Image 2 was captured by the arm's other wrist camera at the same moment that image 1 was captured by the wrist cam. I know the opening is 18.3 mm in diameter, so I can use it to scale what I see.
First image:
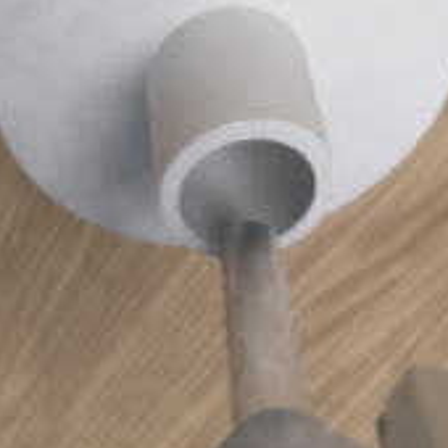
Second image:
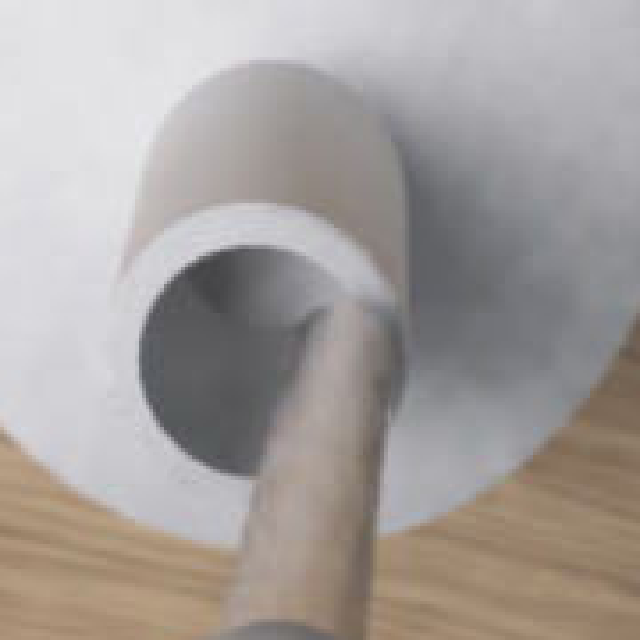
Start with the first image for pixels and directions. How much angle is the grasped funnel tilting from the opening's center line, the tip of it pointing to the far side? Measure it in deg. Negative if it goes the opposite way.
5

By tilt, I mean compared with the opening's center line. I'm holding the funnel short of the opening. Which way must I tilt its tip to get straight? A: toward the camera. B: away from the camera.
A

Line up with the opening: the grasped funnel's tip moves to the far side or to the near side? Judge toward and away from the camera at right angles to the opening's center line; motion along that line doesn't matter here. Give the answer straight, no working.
Near side

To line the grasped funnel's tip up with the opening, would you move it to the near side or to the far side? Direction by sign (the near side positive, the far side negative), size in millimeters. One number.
7
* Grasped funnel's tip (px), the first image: (248, 244)
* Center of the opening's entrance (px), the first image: (246, 196)
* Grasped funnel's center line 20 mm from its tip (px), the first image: (263, 345)
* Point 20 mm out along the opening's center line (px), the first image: (266, 306)
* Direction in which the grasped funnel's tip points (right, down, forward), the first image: [0.02, -0.76, 0.65]
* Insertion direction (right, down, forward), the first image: [-0.02, -0.81, 0.59]
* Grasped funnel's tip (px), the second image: (341, 354)
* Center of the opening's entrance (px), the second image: (255, 370)
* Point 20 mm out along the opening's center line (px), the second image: (239, 524)
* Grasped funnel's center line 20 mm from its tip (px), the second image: (311, 526)
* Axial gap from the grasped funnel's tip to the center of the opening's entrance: 2 mm
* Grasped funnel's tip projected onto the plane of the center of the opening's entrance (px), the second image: (342, 341)
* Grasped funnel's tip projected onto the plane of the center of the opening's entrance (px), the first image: (247, 235)
